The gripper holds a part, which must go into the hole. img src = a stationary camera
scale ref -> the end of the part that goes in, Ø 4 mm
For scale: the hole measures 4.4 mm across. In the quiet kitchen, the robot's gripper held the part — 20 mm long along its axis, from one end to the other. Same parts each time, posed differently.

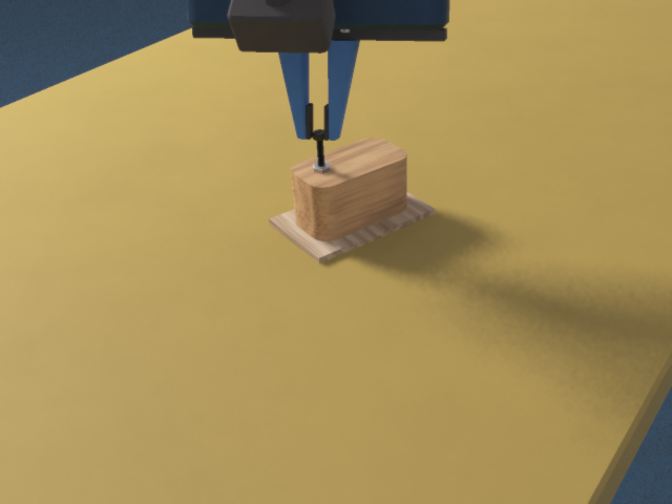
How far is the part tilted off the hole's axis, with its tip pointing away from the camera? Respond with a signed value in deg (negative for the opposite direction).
0.0
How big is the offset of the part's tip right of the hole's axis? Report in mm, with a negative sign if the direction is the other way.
0
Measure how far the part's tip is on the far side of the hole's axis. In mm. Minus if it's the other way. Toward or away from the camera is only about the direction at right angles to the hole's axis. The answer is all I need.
0
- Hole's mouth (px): (321, 165)
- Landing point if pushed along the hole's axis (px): (321, 165)
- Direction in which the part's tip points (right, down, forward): [0.05, 0.83, 0.55]

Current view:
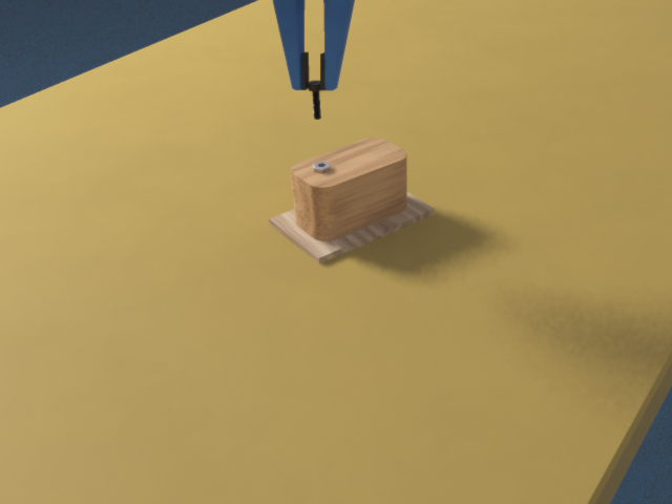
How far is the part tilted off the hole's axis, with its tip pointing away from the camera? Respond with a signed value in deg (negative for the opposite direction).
0.0
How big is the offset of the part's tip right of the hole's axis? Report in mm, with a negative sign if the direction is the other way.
-1
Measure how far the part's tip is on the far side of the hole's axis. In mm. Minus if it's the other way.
-4
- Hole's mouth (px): (321, 165)
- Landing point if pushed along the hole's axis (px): (320, 168)
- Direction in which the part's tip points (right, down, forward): [0.05, 0.83, 0.55]

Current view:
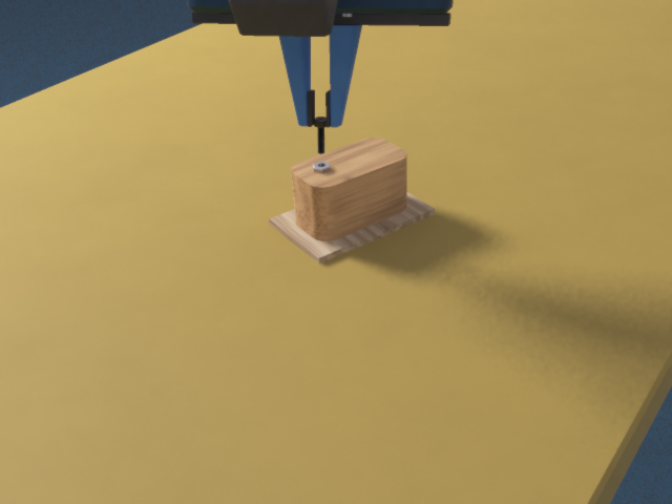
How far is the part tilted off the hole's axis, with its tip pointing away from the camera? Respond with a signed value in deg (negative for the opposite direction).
0.2
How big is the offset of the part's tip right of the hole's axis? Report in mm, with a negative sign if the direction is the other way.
0
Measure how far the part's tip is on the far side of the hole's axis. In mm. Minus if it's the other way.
-1
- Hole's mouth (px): (321, 165)
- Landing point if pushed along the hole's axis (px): (322, 166)
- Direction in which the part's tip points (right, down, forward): [-0.01, 0.83, 0.55]

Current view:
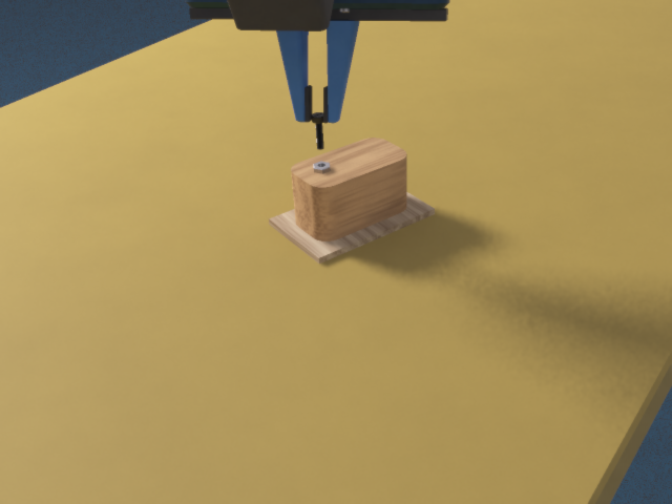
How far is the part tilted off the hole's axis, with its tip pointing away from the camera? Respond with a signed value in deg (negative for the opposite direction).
0.0
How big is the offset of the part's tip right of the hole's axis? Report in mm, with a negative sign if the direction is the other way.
0
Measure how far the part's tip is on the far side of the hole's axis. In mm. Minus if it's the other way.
0
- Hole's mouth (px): (321, 165)
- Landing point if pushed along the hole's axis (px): (321, 165)
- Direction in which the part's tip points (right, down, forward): [0.05, 0.83, 0.55]

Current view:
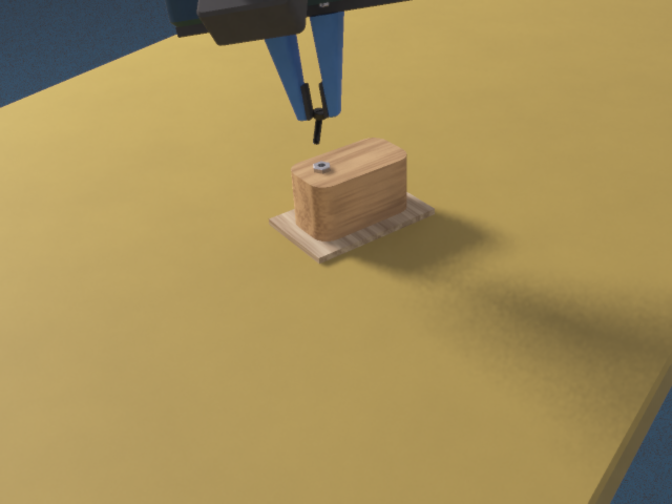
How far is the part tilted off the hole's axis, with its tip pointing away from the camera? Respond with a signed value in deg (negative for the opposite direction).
6.2
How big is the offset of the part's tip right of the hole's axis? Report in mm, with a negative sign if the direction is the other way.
-2
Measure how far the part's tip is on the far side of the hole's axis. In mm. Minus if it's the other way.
1
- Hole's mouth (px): (321, 165)
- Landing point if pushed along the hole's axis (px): (317, 164)
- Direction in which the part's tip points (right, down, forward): [-0.12, 0.77, 0.63]

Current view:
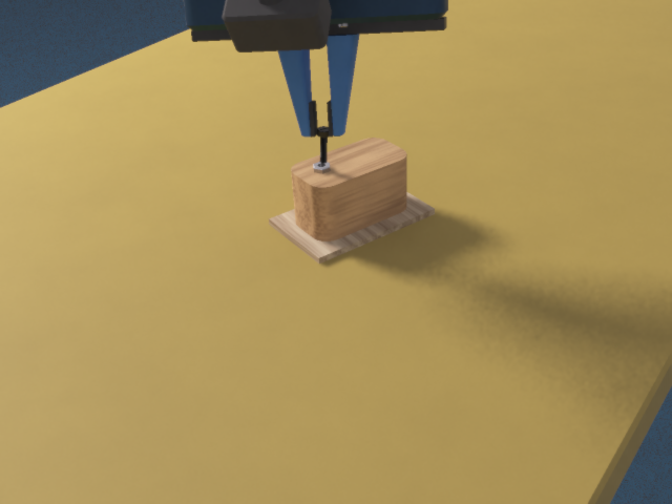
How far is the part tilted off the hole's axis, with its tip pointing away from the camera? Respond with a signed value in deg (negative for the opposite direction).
-0.1
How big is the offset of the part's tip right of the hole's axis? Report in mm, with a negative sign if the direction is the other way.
1
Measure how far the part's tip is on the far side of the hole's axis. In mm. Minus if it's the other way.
-1
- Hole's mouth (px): (321, 165)
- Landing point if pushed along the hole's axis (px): (323, 166)
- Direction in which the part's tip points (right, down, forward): [-0.03, 0.84, 0.55]

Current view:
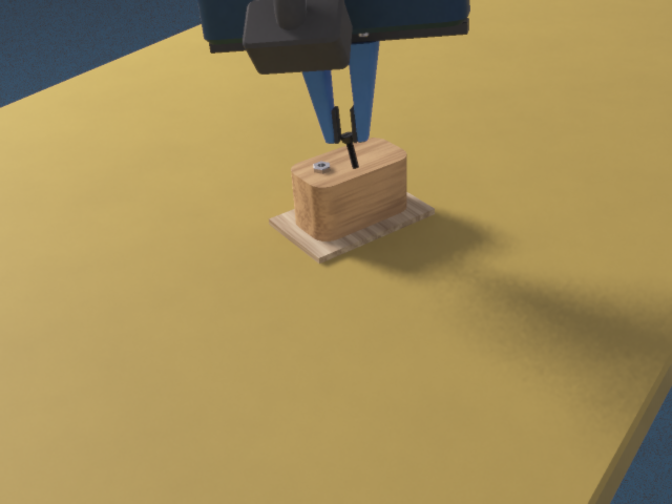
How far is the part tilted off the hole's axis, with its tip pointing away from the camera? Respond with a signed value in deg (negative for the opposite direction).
-2.7
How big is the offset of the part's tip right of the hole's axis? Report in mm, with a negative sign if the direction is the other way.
19
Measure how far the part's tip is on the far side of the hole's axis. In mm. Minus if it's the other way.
-7
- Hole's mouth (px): (321, 165)
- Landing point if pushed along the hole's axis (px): (355, 169)
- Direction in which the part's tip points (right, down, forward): [0.24, 0.83, 0.50]

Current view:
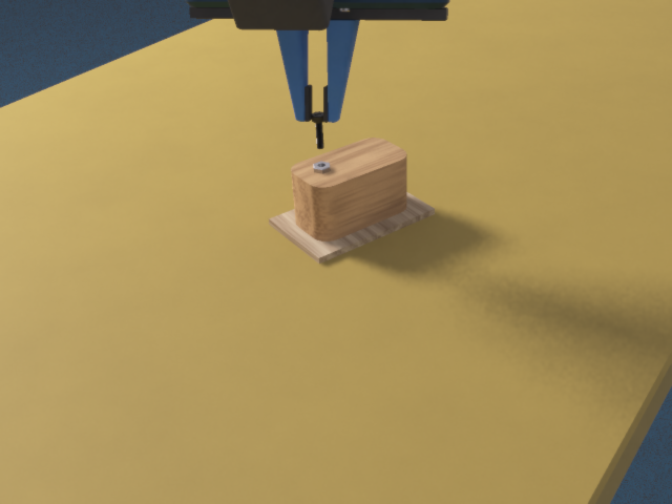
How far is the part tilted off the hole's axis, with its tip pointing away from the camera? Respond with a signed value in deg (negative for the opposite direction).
0.0
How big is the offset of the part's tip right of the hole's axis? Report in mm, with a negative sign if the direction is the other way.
0
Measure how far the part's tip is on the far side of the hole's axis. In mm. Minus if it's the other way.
0
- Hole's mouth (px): (321, 165)
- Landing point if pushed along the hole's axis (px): (321, 165)
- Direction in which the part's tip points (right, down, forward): [0.05, 0.83, 0.55]
